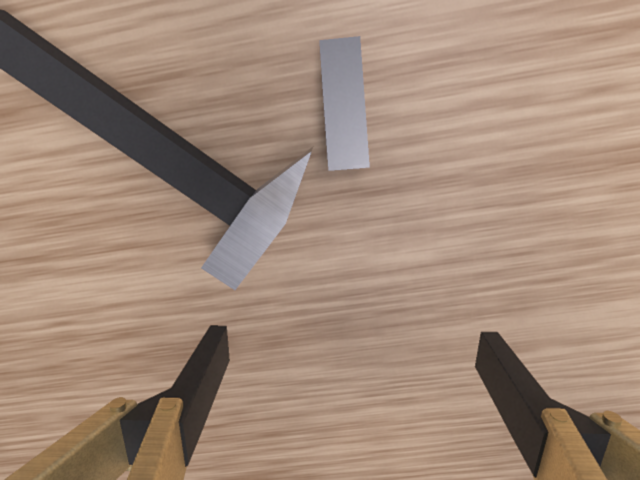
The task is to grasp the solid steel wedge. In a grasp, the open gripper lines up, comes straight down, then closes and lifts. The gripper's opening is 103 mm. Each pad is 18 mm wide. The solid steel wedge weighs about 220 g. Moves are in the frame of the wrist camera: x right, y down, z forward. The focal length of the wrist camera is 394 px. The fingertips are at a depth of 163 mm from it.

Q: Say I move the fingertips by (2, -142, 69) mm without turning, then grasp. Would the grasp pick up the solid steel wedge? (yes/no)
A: yes

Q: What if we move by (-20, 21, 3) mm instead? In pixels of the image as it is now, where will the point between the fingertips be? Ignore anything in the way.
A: (303, 394)

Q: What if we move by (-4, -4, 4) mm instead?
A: (341, 334)
